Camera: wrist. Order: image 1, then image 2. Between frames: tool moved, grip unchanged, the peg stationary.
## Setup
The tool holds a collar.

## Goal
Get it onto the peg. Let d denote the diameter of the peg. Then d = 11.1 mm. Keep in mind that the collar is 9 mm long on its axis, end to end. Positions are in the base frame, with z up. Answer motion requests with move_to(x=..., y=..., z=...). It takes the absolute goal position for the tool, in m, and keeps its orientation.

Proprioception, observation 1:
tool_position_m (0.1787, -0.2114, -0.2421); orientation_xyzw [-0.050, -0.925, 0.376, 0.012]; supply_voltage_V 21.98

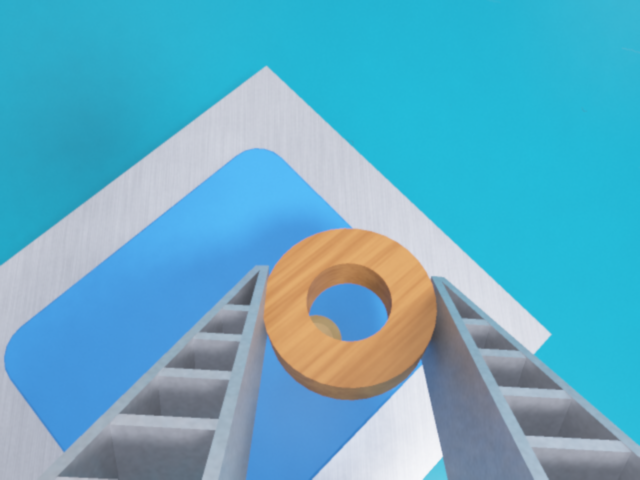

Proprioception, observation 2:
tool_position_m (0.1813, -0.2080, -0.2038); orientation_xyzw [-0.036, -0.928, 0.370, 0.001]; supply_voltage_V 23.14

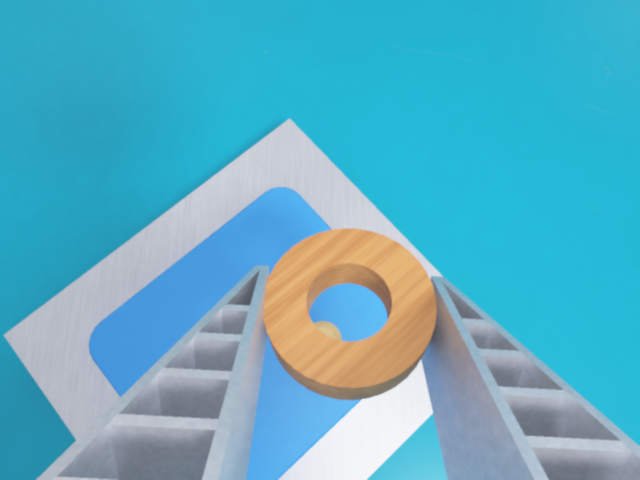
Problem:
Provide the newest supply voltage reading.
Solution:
23.14 V
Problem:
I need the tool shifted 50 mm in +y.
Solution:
move_to(x=0.1813, y=-0.1580, z=-0.2038)
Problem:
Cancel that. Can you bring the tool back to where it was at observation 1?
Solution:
move_to(x=0.1787, y=-0.2114, z=-0.2421)
